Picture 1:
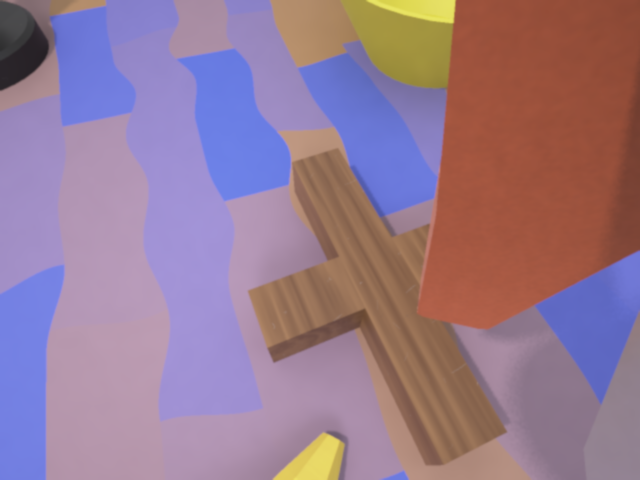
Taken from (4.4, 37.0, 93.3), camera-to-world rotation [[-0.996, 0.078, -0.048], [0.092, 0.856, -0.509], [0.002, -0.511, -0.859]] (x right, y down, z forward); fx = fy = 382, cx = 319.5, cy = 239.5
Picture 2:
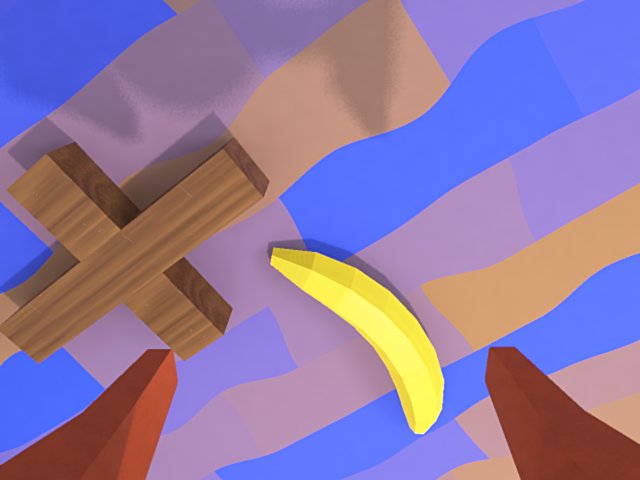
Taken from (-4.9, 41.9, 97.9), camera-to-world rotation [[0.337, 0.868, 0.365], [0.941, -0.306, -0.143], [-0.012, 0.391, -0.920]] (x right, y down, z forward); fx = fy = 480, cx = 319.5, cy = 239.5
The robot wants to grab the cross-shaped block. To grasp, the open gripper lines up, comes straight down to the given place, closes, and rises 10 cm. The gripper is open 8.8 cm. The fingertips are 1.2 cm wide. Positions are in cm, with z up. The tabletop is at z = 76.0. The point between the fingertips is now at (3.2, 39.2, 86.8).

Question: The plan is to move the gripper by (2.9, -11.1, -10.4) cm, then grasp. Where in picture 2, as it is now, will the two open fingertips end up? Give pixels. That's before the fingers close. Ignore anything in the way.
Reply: (70, 340) and (233, 339)

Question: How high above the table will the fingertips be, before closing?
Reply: 0.4 cm

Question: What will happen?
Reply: A finger hits the cross-shaped block on the way in.

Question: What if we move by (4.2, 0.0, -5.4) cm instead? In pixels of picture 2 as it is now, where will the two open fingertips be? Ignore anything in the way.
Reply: (257, 360) and (468, 359)
